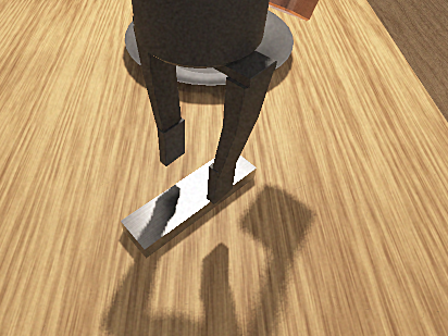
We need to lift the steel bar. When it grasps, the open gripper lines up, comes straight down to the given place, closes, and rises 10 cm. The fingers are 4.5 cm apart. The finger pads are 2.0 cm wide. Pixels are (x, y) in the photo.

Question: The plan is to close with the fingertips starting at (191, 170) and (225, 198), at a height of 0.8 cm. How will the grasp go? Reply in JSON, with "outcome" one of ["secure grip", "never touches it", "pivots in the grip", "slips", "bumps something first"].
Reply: {"outcome": "secure grip"}
